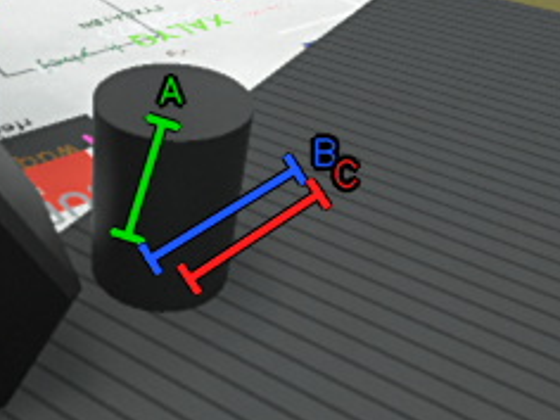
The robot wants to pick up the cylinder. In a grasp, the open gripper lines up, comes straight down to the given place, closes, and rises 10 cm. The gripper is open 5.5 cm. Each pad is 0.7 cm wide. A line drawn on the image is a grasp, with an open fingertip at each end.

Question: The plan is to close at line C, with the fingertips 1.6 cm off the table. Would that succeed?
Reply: No
